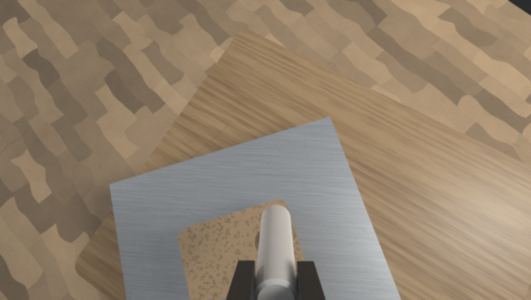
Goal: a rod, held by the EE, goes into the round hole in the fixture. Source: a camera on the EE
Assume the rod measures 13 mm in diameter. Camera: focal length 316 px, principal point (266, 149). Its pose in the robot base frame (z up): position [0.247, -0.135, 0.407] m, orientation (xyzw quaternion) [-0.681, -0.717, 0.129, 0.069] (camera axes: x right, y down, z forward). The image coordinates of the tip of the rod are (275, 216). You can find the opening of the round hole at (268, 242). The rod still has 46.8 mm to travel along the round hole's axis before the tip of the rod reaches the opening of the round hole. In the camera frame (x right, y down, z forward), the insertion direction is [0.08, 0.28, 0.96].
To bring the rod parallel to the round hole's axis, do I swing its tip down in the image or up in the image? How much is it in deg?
down, 31°

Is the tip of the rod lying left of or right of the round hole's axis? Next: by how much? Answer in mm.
right, 6.9 mm

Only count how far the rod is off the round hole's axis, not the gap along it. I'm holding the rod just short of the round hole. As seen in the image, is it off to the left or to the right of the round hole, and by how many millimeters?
To the right, 6.9 mm

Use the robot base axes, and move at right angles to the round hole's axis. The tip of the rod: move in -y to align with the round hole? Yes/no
yes

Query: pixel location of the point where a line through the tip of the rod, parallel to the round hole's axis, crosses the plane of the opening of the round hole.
(279, 222)

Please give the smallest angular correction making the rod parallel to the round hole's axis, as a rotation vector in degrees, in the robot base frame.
[4, -30, 0]

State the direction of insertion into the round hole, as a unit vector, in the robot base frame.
[0.00, 0.00, -1.00]

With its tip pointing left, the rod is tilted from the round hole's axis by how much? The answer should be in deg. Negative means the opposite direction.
2

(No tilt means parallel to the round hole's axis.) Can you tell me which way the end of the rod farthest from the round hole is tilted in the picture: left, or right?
Right

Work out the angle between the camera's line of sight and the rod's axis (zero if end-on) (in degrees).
26°

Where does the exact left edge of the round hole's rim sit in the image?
(254, 242)

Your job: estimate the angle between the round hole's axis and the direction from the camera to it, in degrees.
4°

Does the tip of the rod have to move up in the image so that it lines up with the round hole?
no

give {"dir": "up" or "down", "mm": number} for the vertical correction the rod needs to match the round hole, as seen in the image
{"dir": "down", "mm": 11.2}

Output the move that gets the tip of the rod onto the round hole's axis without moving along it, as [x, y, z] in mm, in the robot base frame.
[11.6, -6.2, 0.0]

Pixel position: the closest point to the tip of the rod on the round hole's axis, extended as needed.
(260, 242)
